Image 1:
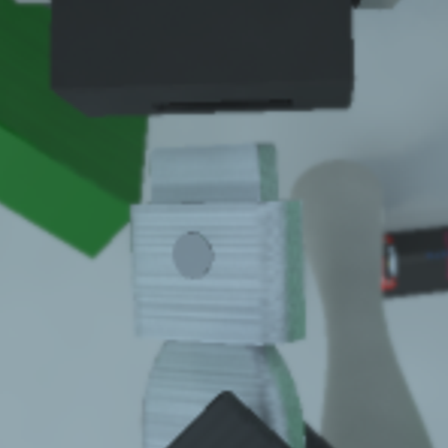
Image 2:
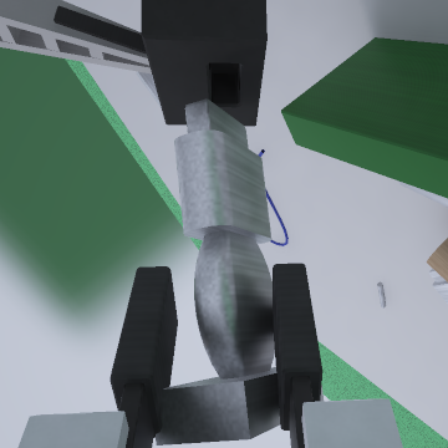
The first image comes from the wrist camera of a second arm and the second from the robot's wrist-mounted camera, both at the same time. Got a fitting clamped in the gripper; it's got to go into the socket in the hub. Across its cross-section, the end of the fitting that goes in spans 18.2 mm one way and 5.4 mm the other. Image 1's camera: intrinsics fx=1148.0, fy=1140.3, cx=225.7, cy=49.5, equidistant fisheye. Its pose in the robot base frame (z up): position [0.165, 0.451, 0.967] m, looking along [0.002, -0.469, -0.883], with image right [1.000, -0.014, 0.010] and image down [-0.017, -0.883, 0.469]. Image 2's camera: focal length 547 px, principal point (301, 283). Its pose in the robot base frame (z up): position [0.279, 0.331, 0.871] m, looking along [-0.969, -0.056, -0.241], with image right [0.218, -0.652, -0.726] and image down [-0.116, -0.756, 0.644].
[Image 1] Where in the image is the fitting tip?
(212, 145)
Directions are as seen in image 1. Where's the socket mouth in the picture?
(224, 105)
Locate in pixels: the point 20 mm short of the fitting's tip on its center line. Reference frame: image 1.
(216, 287)
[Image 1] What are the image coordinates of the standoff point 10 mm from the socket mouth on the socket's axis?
(225, 174)
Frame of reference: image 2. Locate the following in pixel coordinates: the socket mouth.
(225, 86)
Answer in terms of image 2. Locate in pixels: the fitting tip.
(217, 116)
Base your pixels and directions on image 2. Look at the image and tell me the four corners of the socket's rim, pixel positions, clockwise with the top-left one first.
(208, 63), (241, 64), (239, 106), (211, 105)
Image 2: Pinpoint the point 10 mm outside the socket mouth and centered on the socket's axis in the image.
(226, 131)
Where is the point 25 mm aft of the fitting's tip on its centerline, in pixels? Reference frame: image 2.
(229, 227)
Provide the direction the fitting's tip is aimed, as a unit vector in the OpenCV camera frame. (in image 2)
[-0.13, -0.99, 0.10]
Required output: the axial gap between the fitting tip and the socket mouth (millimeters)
6.0
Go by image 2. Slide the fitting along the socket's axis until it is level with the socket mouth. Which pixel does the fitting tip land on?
(216, 90)
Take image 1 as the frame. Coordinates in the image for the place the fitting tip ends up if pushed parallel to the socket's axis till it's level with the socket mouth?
(211, 103)
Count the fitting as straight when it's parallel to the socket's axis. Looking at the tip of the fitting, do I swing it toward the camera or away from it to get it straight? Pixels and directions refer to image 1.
Away
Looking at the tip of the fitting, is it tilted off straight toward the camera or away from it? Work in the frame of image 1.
Toward
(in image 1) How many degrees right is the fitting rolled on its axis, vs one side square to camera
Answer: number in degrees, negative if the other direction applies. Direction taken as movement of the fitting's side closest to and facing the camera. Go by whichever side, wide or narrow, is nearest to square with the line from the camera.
-34
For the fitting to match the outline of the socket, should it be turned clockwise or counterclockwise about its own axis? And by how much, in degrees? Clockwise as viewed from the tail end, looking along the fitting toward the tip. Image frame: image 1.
28° clockwise
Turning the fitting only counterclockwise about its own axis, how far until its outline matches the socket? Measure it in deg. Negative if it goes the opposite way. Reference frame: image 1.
-28
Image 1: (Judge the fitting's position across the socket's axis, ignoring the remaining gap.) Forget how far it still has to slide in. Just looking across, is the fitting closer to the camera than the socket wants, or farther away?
closer
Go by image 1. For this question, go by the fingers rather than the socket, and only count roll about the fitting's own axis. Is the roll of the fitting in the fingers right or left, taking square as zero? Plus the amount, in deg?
26° left
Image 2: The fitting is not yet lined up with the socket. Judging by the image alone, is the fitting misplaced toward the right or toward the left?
Toward the left
